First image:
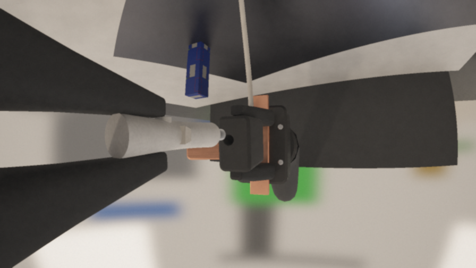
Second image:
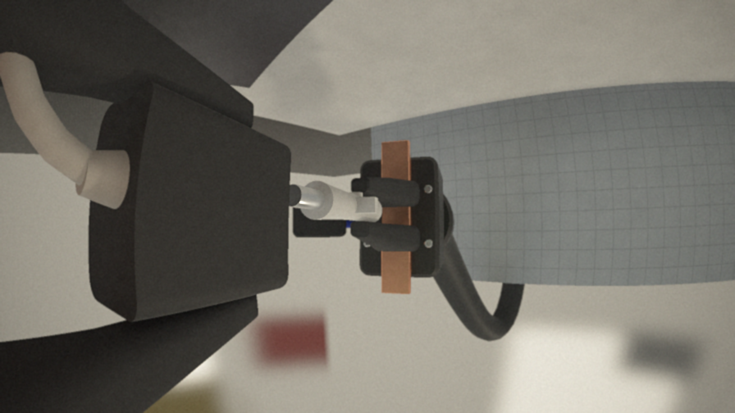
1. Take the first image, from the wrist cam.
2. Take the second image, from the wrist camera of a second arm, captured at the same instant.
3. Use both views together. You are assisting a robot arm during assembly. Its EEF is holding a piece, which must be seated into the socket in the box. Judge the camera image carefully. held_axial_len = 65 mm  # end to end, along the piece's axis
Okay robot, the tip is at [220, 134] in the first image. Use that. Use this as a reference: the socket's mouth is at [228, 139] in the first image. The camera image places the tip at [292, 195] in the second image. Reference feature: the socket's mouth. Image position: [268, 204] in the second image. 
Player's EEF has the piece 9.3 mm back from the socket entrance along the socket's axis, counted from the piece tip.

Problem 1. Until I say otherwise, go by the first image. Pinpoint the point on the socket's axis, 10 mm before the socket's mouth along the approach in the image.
[221, 140]
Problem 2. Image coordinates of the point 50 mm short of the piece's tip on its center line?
[154, 135]
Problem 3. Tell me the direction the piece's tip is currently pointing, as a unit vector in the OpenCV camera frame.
[0.34, 0.00, 0.94]
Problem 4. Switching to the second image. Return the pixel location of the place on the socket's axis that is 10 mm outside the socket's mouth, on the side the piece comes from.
[290, 208]
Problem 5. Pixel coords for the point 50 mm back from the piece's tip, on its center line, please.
[358, 208]
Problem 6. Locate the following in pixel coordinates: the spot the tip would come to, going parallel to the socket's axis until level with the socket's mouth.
[271, 190]
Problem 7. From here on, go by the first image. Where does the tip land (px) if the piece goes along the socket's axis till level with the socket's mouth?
[227, 134]
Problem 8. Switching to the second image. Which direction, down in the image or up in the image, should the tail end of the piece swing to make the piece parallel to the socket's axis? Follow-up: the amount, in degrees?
down, 1°
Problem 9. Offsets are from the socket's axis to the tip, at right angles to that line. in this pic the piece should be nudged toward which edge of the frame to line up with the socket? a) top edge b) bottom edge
b
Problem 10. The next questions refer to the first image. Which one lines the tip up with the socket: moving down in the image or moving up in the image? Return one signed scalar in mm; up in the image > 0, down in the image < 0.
-3
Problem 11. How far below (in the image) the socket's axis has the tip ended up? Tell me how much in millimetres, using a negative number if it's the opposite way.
-3
